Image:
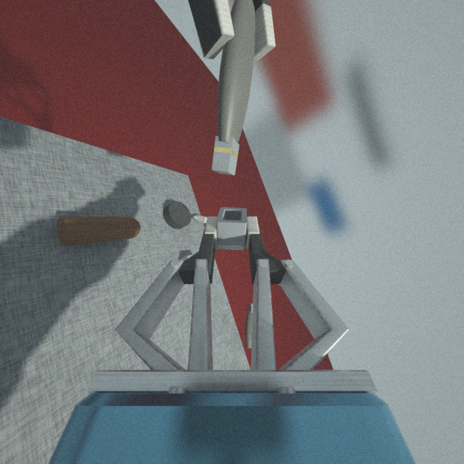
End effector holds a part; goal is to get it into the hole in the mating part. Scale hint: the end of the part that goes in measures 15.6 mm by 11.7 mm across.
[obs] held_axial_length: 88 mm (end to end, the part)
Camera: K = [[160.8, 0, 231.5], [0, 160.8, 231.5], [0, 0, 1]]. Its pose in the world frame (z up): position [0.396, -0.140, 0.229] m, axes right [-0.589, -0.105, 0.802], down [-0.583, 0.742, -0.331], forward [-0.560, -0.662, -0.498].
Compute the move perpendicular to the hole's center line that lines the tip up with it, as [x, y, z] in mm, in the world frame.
[-2.4, 8.8, 7.7]

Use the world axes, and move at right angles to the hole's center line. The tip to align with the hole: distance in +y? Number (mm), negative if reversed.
8.8

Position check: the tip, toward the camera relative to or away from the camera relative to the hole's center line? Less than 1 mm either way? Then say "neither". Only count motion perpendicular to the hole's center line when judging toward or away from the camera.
Away

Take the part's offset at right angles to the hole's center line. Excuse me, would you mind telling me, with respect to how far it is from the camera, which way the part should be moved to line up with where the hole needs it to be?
Nearer the camera

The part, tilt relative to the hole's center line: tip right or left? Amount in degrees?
Left, 8 degrees

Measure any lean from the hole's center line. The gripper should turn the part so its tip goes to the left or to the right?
So the tip goes to the right.

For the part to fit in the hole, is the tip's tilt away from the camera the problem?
No

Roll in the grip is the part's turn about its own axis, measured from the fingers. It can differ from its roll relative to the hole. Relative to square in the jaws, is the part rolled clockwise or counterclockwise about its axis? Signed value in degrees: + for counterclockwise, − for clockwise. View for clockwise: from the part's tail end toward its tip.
28

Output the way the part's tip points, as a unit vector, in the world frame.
[-0.61, 0.56, -0.56]

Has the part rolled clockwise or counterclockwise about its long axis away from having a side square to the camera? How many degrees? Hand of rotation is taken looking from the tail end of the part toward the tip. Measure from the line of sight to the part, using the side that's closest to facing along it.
Clockwise, 21 degrees
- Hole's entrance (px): (232, 214)
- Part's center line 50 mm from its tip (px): (234, 89)
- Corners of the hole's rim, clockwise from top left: (225, 209), (241, 210), (240, 220), (222, 219)
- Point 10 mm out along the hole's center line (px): (232, 201)
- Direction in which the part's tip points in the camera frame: [-0.15, 0.96, 0.25]

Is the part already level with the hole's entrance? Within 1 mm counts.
No
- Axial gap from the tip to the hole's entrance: 27.4 mm
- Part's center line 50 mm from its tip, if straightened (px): (222, 76)
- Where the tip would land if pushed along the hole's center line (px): (224, 208)
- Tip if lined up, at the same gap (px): (233, 176)
